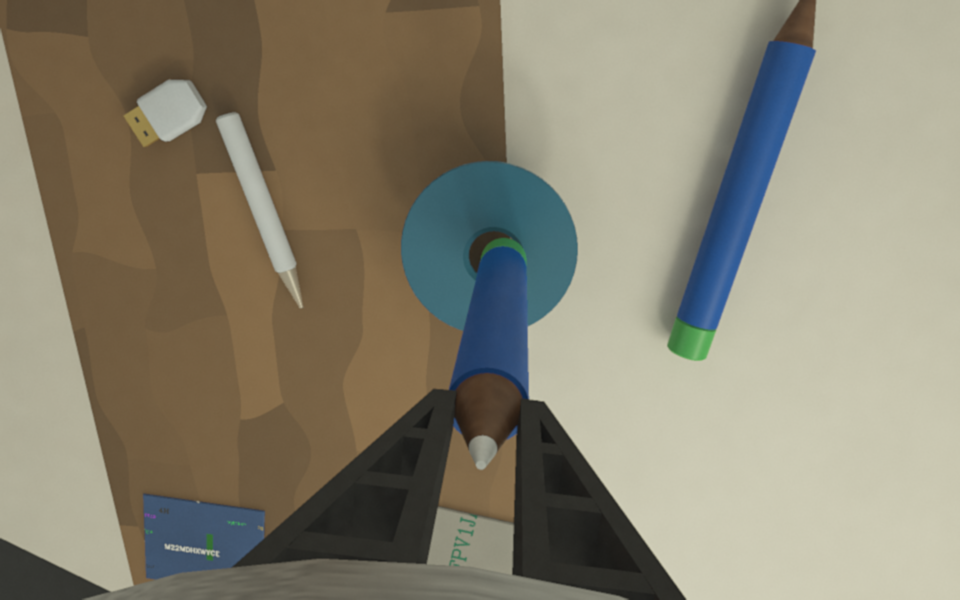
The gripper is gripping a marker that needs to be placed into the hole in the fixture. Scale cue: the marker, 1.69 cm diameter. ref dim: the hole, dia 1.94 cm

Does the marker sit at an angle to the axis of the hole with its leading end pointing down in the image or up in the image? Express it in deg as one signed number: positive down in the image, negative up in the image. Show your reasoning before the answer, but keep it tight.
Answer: Leading end at (503, 259)
50 mm back along its center line: (499, 298)
If it were straight, that would be at (499, 298)
The difference has a component of 0.0 px down in the image
At about 3.14 px/mm, that's 0.0 / 3.14 = 0.0 mm
Its rear end leans asin(0.0 / 50) = 0° that way
Answer: 0
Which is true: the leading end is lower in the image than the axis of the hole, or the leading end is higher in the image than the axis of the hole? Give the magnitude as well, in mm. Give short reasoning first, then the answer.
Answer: Leading end at (503, 259), hole at (493, 257)
Gap along the axis ≈ 2.3 mm
Pushed straight in, it lands at (504, 258)
Its miss has a component of 0.6 px down in the image
Scale that way ≈ 2.58 px/mm
Offset = 0.6 / 2.58 = 0.2 mm
Answer: lower, 0.2 mm
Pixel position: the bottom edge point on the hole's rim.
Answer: (493, 281)
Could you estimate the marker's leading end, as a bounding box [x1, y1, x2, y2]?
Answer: [484, 240, 523, 278]
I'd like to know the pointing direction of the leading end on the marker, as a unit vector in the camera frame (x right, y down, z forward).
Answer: [0.07, -0.29, 0.95]
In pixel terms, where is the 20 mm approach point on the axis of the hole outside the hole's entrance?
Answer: (491, 270)
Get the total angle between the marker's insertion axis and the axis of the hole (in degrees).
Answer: 0 deg
